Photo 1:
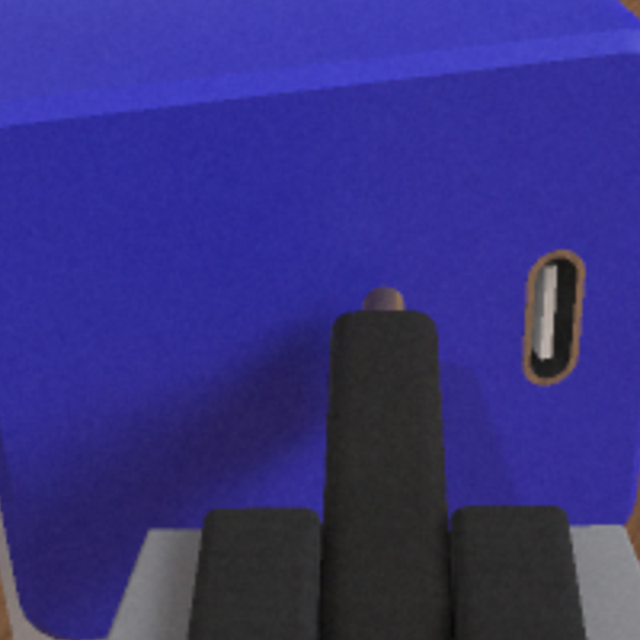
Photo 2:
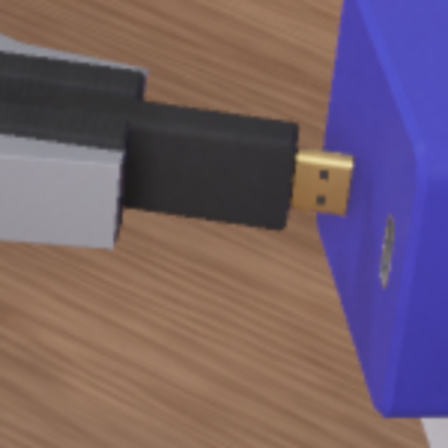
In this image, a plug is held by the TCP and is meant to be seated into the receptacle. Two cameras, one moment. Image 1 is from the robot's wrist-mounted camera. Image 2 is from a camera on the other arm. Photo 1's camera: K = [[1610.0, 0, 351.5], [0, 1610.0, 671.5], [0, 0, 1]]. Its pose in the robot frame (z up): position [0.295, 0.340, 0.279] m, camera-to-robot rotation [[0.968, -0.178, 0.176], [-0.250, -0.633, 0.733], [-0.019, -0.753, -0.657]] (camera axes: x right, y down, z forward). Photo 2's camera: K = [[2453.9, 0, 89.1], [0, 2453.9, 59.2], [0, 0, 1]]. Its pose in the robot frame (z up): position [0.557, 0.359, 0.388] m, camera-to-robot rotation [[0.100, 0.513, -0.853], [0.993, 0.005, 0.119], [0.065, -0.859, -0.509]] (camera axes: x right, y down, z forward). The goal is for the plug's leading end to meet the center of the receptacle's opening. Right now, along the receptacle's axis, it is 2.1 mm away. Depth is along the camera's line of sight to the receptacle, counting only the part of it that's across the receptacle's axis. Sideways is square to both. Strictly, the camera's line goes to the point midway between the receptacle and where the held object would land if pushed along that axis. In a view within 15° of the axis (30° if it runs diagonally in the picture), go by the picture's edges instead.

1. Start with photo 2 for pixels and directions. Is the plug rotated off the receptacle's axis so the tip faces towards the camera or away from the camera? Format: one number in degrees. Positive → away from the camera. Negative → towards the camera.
-13

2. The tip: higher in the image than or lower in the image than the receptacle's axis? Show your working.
Tip at [351, 186], receptacle at [387, 251]
Gap along the axis ≈ 2.1 mm
Pushed straight in, it lands at [368, 186]
Its miss has a component of 65.4 px up in the image
Scale that way ≈ 8.53 px/mm
Offset = 65.4 / 8.53 = 7.7 mm
Final answer: Higher

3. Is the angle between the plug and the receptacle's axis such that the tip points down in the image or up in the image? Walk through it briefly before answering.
Tip at [351, 186]
20 mm back along its center line: [185, 161]
If it were straight, that would be at [185, 186]
The difference has a component of 24.9 px up in the image
At about 8.4 px/mm, that's 24.9 / 8.4 = 3.0 mm
Its back end leans asin(3.0 / 20) = 9° that way, so its tip points down in the image
Final answer: Down

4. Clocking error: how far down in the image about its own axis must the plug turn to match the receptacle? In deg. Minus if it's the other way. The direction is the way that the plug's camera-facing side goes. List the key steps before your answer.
Across its tip, its midline runs from [346, 214] to [355, 157]
Matched to the receptacle, that would run from [346, 214] to [355, 157]
So it's rolled about 0°
Final answer: 0

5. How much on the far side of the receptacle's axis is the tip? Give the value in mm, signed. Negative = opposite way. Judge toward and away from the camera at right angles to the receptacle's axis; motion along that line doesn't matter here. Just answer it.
+9.1
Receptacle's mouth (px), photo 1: [553, 319]
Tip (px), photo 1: [384, 346]
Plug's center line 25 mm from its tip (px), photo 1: [385, 598]
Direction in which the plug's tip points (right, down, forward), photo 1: [0.01, -0.66, 0.75]
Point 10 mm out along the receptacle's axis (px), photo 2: [302, 251]
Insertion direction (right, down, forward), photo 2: [0.99, 0.01, 0.12]
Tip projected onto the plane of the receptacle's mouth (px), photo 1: [375, 329]
